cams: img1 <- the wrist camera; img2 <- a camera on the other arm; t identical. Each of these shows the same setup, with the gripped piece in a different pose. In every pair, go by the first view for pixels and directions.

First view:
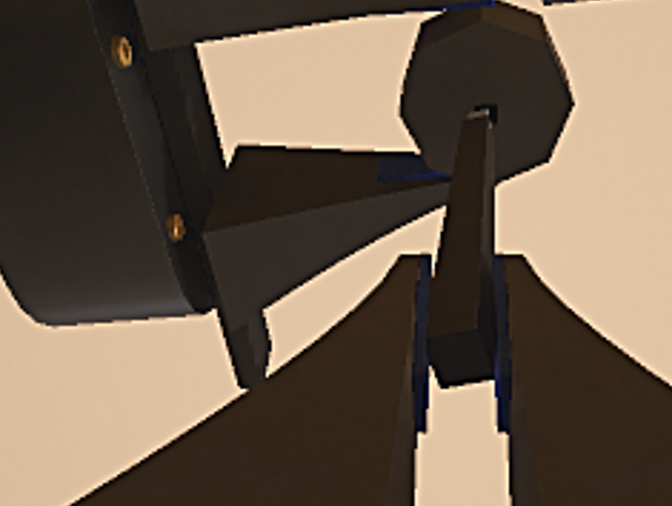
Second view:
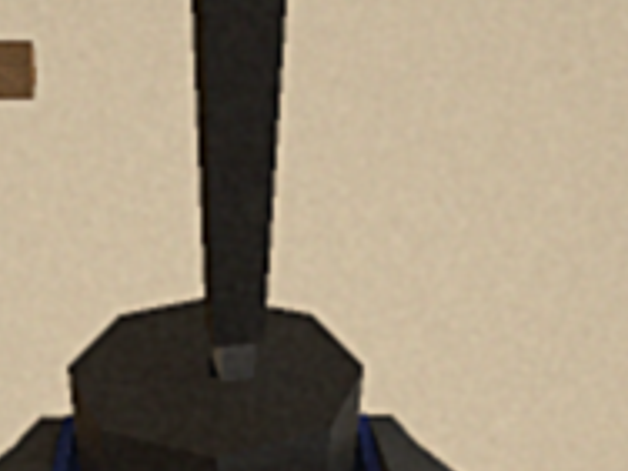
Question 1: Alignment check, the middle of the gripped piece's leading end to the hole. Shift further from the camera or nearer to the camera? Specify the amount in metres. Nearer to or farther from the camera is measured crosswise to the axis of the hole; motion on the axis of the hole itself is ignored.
nearer, 0.0008 m

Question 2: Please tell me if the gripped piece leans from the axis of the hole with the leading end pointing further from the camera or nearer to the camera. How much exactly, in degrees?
0 deg

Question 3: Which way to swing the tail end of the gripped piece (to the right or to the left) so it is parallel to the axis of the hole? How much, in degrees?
right, 3 deg
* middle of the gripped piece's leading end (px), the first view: (479, 120)
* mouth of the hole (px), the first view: (486, 115)
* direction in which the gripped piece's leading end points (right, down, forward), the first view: [0.04, -0.59, 0.80]
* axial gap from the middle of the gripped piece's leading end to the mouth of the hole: 0.0003 m

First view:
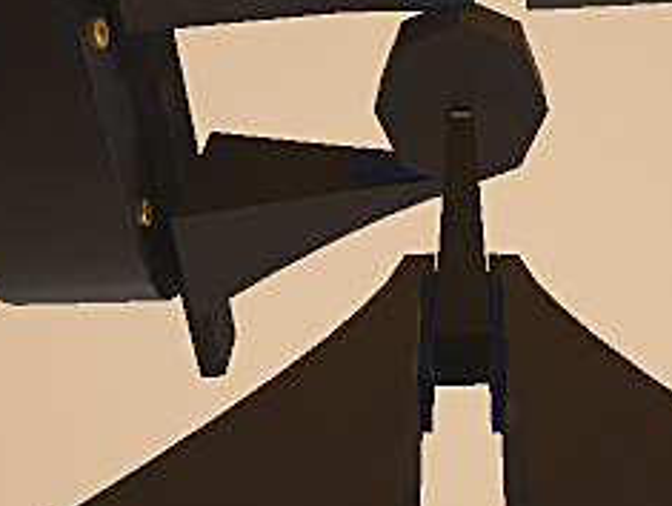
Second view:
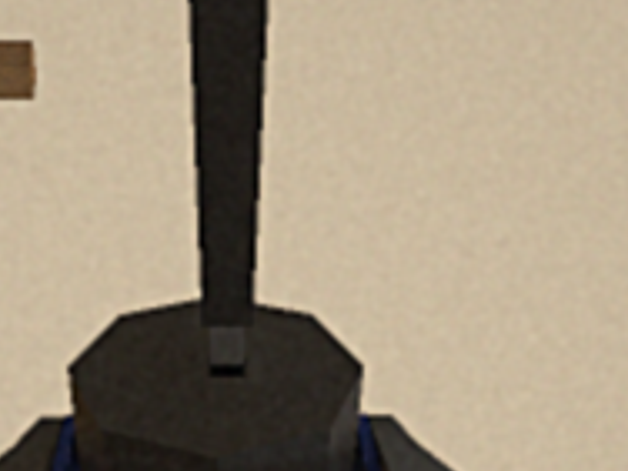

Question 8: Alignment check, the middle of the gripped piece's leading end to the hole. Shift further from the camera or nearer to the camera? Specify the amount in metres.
0.0000 m

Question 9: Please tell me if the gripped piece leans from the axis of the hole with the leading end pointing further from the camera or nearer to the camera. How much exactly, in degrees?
0 deg

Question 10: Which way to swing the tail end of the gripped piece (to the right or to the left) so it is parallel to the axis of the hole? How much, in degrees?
0 deg
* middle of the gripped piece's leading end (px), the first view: (461, 120)
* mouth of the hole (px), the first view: (461, 117)
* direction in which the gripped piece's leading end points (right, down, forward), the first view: [-0.01, -0.59, 0.81]
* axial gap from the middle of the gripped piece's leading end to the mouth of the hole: 0.0015 m

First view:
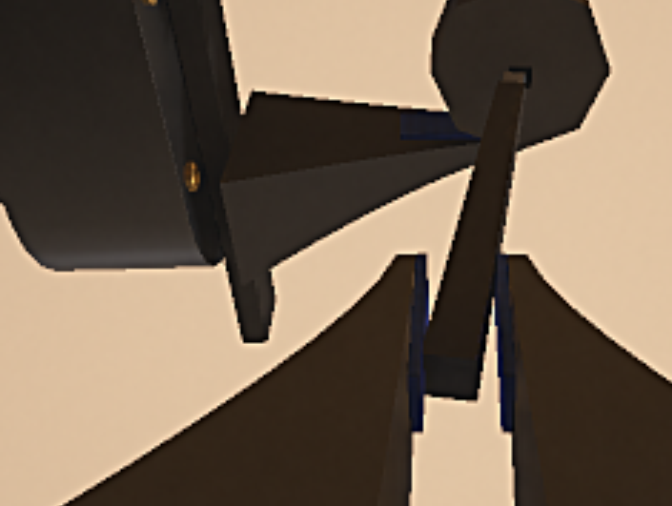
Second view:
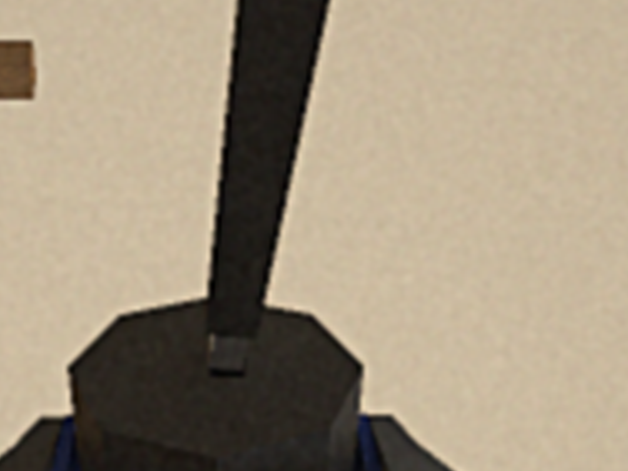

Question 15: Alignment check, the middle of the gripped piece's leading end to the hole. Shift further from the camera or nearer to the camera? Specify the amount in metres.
further, 0.0004 m

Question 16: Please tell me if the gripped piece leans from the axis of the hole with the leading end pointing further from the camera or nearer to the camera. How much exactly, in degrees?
nearer, 5 deg

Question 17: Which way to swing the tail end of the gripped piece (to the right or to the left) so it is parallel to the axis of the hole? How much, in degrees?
right, 10 deg
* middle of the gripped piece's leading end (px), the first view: (514, 80)
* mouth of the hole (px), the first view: (520, 77)
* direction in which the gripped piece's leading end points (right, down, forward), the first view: [0.15, -0.71, 0.69]
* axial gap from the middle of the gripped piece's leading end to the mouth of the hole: 0.0018 m

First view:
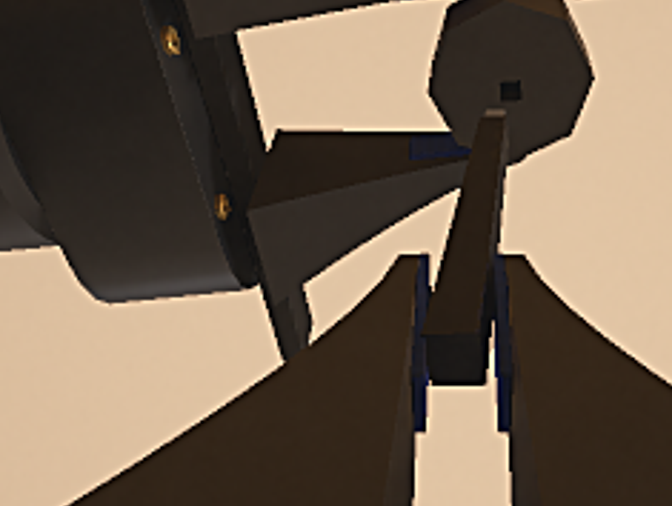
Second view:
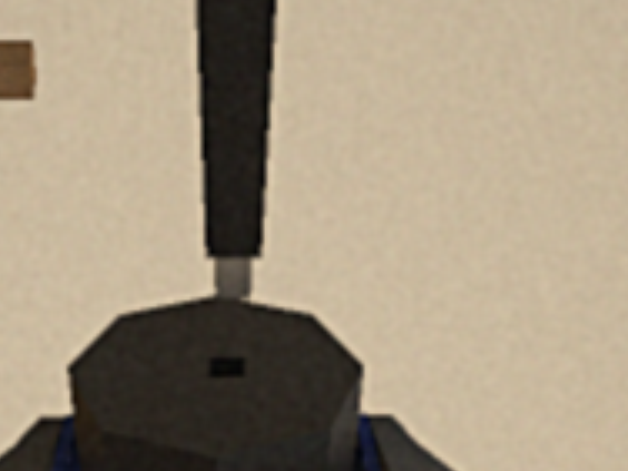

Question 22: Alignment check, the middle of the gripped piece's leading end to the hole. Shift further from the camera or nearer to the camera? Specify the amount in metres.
nearer, 0.0006 m

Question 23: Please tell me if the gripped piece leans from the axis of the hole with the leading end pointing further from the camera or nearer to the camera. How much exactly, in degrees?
0 deg

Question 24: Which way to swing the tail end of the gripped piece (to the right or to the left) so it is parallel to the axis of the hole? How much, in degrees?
right, 5 deg
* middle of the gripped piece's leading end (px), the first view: (496, 118)
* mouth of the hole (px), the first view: (510, 91)
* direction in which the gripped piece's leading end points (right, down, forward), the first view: [0.09, -0.60, 0.80]
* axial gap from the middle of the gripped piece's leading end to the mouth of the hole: 0.0110 m
